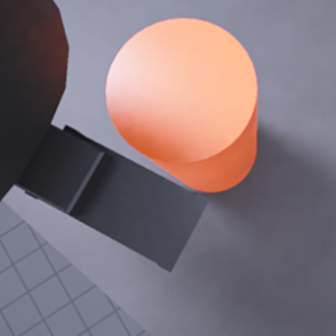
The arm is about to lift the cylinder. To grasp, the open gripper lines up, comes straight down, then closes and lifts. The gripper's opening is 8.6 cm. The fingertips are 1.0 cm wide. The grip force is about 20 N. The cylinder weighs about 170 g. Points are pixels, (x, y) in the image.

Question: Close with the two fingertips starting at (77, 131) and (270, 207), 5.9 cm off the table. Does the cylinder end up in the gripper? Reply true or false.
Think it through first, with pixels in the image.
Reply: Way in: clear.
The fingers overlap it by 3.9 cm from their tips.
They meet a corner or a slope.
That's too steep for friction to hold.
Answer: false
